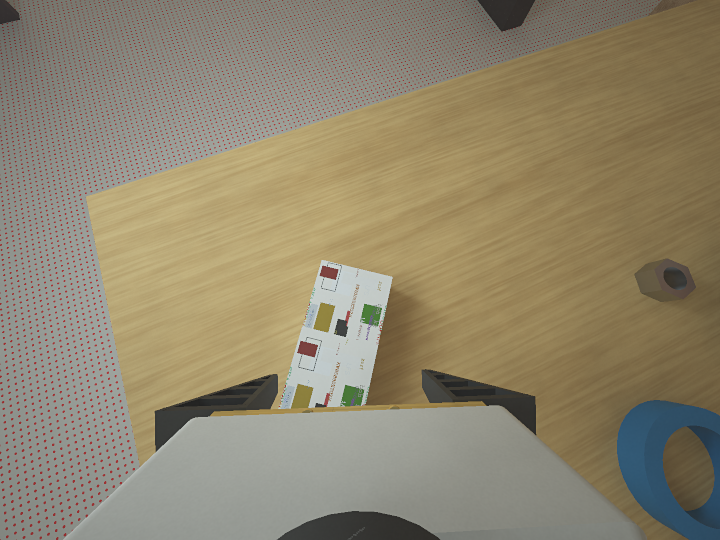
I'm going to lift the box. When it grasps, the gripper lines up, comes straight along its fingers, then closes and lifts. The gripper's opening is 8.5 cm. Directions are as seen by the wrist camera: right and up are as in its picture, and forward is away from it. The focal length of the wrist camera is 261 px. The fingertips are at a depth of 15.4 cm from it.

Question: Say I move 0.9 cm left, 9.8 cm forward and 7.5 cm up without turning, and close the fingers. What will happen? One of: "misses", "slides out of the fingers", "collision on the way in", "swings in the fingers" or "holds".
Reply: slides out of the fingers
